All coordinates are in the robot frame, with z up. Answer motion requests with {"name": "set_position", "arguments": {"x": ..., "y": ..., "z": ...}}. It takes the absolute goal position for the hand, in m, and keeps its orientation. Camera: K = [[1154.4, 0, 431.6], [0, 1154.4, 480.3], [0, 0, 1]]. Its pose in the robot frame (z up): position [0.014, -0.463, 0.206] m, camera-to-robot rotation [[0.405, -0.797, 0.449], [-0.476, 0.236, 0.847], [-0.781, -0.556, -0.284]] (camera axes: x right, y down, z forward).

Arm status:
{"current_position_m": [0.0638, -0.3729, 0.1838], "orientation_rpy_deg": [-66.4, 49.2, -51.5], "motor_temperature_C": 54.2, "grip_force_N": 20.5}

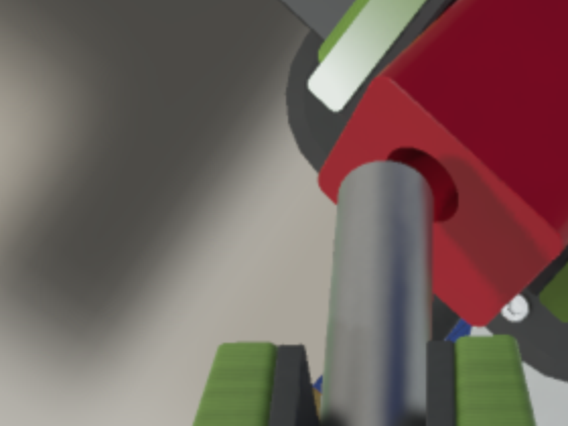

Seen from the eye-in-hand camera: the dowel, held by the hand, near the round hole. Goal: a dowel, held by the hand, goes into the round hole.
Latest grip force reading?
20.5 N
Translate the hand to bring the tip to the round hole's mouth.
{"name": "set_position", "arguments": {"x": 0.0760, "y": -0.3638, "z": 0.1798}}
